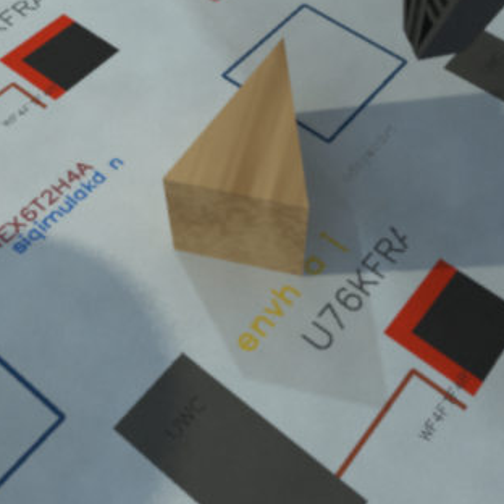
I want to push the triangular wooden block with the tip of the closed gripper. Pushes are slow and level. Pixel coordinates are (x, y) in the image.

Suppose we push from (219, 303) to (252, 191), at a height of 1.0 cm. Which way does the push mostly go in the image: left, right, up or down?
up

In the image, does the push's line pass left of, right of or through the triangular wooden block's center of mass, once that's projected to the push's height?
Through it

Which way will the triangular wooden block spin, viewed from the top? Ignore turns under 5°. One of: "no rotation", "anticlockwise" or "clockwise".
no rotation
